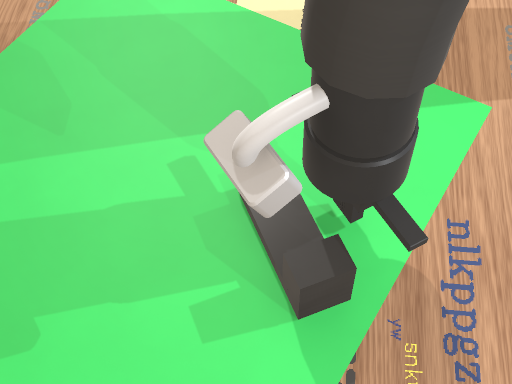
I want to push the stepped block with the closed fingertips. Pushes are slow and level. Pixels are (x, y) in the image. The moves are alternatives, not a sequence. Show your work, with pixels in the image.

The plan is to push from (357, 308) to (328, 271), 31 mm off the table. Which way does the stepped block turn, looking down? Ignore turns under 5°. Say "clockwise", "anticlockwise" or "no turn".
Center of mass: (301, 252)
The line of the push goes through the center of mass.
That leaves almost no lever to turn it.
Answer: no turn

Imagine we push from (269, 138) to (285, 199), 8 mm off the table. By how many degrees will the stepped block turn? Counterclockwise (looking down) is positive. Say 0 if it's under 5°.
Center of mass: (301, 252)
The line of the push goes through the center of mass.
That leaves almost no lever to turn it.
Answer: 0
